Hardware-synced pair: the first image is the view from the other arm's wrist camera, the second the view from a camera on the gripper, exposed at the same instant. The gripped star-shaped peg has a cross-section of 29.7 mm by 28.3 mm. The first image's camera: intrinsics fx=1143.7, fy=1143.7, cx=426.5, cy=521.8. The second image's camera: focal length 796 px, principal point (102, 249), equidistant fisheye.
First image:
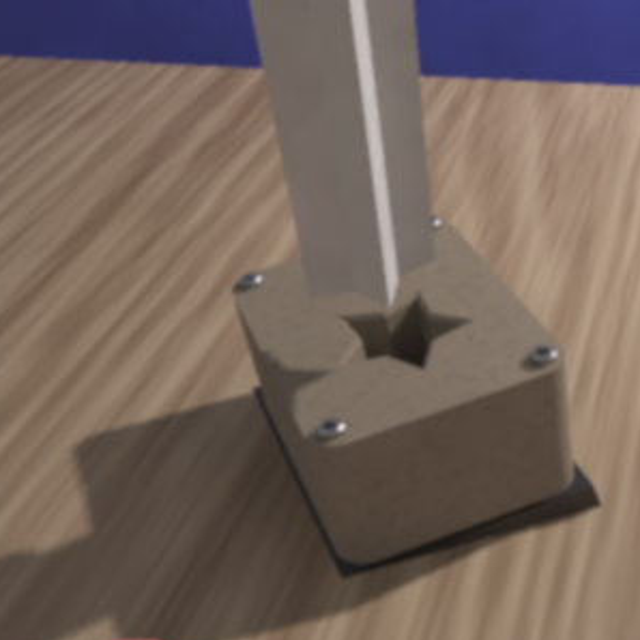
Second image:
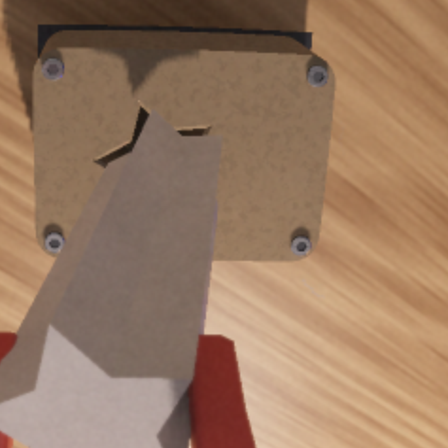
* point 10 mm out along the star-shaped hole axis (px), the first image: (391, 294)
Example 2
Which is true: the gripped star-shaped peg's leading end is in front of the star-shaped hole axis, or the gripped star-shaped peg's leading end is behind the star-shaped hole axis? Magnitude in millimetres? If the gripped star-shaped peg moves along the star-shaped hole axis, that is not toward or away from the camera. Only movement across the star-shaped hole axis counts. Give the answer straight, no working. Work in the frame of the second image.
in front, 3.4 mm
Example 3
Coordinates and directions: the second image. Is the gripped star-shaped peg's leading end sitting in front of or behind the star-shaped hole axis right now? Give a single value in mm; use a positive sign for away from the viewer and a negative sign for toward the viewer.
-3.4
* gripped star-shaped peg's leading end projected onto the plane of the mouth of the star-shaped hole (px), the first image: (379, 332)
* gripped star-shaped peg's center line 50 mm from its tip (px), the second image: (145, 247)
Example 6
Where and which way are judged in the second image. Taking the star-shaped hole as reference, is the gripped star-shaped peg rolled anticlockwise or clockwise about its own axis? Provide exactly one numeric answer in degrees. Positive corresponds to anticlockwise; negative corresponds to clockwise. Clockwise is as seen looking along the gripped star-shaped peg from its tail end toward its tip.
0
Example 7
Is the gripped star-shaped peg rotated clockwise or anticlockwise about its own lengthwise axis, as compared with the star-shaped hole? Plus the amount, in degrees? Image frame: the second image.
0 degrees
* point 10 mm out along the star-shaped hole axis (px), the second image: (159, 172)
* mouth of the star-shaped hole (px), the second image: (157, 161)
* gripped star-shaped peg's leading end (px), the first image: (365, 266)
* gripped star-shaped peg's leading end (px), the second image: (170, 167)
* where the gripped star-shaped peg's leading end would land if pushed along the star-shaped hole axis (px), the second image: (165, 147)
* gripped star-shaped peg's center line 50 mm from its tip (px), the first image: (334, 56)
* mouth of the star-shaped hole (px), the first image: (398, 331)
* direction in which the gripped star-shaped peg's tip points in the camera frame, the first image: [0.08, 0.62, 0.78]
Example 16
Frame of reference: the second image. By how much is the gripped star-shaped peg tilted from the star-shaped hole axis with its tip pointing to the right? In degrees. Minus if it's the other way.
9
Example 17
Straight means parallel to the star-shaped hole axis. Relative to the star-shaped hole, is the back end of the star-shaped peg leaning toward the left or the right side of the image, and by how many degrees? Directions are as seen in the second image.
Toward the left side, 9 degrees
